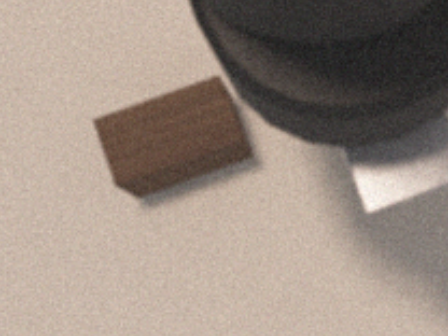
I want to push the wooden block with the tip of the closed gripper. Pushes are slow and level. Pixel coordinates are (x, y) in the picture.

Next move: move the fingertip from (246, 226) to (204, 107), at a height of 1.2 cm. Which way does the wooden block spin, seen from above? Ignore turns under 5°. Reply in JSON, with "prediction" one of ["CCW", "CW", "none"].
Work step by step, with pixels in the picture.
In the picture, it goes mostly up.
The center of mass is at (176, 139).
The push's line passes right of the center of mass.
Pushing up, right of the center of mass, turns it counterclockwise.
Answer: {"prediction": "CCW"}
